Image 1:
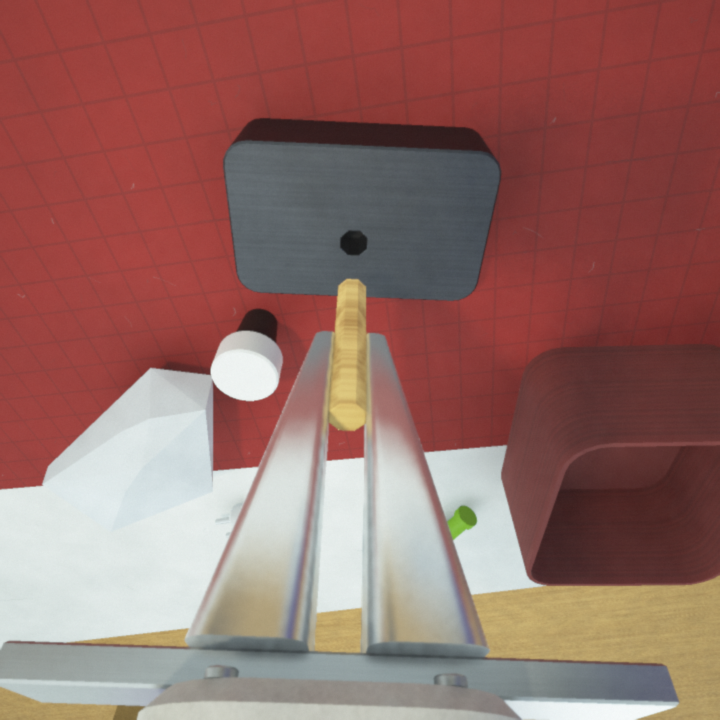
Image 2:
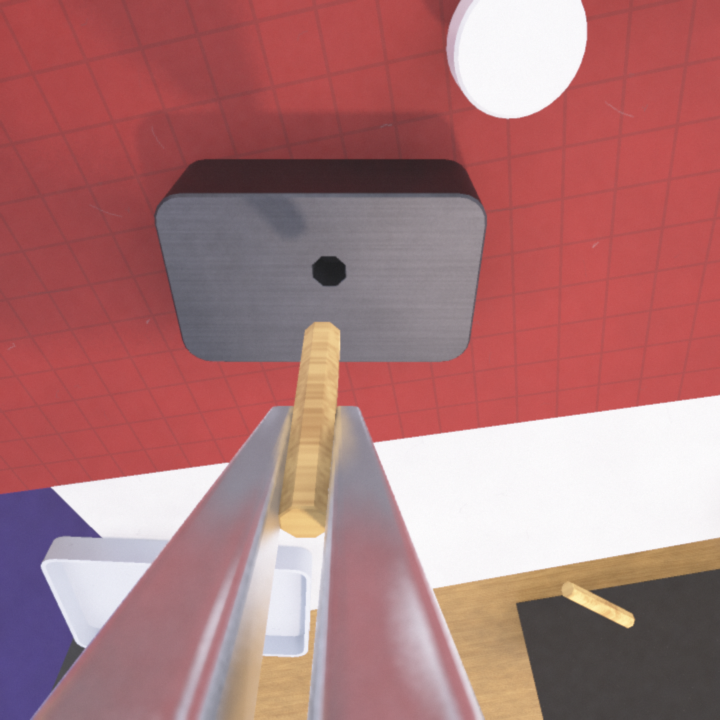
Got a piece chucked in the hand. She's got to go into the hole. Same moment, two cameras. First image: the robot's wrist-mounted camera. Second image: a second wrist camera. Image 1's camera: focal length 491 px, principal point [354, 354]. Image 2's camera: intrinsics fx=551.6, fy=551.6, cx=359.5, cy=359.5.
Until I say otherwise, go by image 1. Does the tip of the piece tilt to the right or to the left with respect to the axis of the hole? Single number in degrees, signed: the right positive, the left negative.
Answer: -0.1

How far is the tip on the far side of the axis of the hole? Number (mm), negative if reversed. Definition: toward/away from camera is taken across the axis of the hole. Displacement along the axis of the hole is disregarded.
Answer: 0

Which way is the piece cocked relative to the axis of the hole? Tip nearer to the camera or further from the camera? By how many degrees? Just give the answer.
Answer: 0.2 deg further

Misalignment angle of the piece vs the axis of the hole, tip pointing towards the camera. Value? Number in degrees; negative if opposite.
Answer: -0.2
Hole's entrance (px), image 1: [353, 243]
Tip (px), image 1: [352, 290]
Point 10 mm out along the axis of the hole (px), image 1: [353, 254]
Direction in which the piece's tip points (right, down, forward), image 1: [0.02, -0.62, 0.79]
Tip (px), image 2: [322, 335]
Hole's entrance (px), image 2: [329, 271]
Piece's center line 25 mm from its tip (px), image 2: [317, 394]
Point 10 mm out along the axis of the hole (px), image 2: [327, 286]
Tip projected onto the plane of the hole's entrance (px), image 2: [329, 271]
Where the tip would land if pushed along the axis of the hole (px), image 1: [354, 243]

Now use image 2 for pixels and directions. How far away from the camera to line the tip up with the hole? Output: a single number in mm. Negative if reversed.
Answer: 0

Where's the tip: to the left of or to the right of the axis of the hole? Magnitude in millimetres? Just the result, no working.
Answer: 0 mm

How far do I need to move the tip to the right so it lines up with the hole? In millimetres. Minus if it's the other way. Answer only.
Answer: 0
